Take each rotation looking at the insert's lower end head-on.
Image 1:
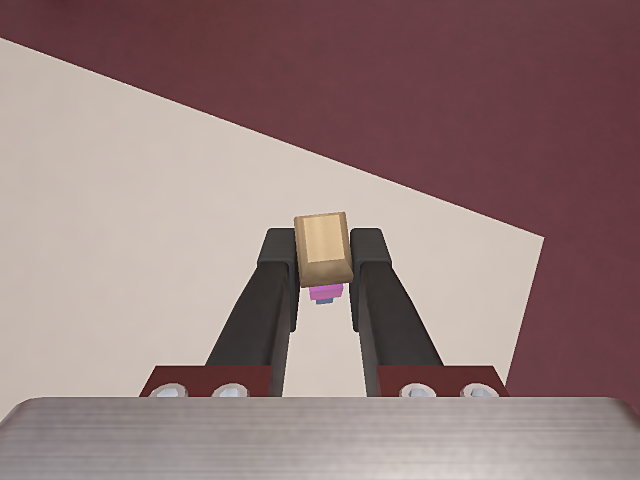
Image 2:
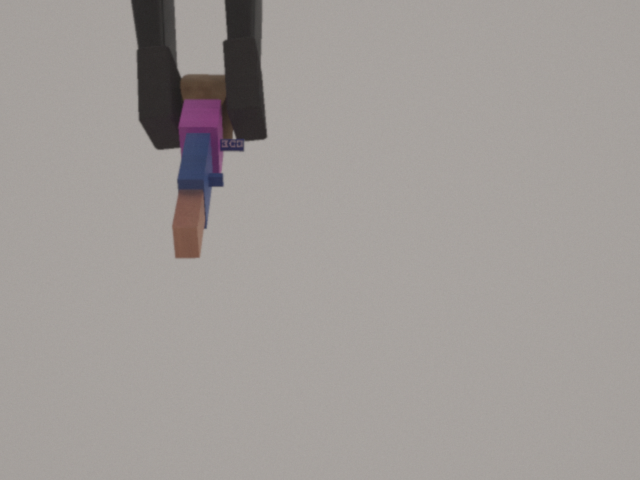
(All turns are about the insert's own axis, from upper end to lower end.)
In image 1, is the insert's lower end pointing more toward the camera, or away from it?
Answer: away
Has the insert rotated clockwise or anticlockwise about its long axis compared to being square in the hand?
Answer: clockwise
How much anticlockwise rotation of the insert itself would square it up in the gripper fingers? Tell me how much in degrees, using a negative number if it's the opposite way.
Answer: 6
